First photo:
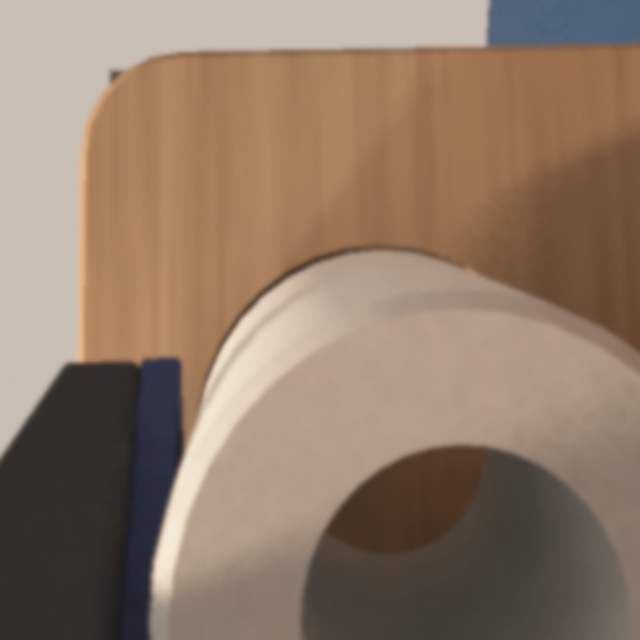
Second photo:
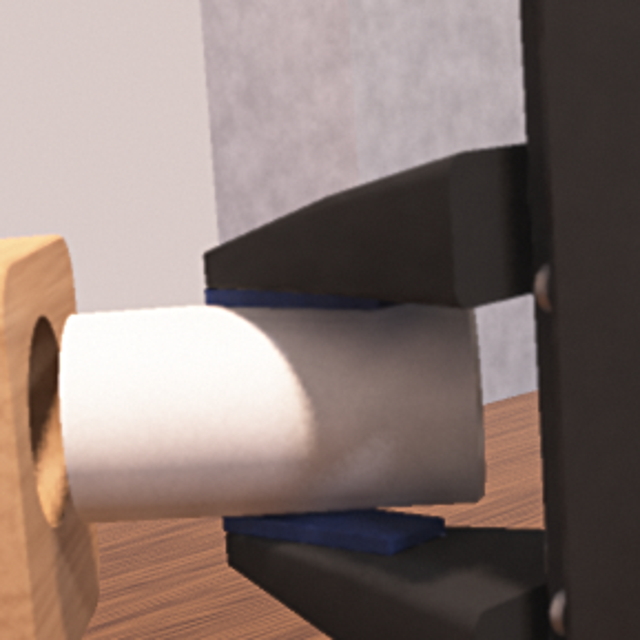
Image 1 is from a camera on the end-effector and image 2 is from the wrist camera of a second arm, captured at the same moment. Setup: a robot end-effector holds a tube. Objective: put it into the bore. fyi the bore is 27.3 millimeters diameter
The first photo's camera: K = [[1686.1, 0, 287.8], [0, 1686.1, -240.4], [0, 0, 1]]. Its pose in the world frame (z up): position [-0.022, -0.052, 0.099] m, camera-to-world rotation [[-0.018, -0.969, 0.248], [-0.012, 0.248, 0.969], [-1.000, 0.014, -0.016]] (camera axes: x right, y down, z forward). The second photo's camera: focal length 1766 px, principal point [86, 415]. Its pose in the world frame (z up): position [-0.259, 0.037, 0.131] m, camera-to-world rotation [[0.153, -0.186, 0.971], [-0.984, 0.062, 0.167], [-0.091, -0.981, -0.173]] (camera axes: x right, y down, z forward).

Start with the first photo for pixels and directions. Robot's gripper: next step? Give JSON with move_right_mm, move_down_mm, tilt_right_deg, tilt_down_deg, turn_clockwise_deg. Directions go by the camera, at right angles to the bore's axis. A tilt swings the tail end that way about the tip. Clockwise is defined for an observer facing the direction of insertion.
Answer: {"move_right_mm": 0.0, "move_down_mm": 0.0, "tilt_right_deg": 0, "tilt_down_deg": 0, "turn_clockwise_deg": 0}
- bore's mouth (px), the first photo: [382, 438]
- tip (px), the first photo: [386, 447]
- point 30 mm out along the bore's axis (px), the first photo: [417, 515]
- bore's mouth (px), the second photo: [50, 421]
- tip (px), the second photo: [80, 419]
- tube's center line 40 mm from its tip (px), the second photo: [396, 399]
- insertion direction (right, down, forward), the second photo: [-0.98, 0.06, 0.17]
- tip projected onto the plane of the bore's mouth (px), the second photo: [50, 421]
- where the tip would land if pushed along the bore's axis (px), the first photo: [382, 439]
